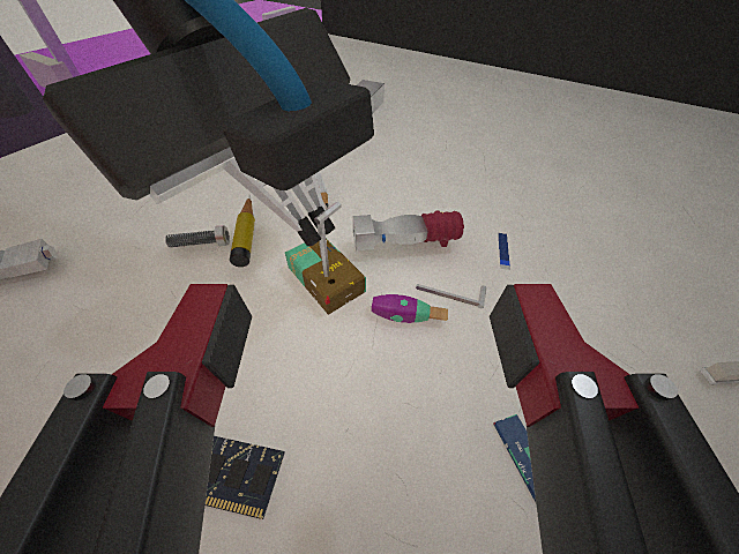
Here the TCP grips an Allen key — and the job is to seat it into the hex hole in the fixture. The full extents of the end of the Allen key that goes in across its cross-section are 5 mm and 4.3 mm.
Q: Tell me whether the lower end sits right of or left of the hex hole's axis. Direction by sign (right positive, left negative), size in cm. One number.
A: -0.32

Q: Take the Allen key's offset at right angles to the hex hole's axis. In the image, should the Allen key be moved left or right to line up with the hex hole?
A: Right

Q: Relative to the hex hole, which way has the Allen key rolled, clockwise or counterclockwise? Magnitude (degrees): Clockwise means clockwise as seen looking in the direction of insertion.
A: Hard to tell from this view: probably between 13 degrees clockwise and 42 degrees counterclockwise. A closer look or another angle would help.
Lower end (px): (326, 275)
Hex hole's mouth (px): (331, 281)
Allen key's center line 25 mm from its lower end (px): (323, 252)
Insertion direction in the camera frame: [-0.02, 0.65, 0.76]
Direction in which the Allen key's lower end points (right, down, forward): [-0.02, 0.65, 0.76]
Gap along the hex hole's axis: 0.54 cm
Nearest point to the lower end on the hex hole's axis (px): (331, 276)
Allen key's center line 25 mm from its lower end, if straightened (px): (323, 252)
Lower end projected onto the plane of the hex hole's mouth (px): (327, 279)
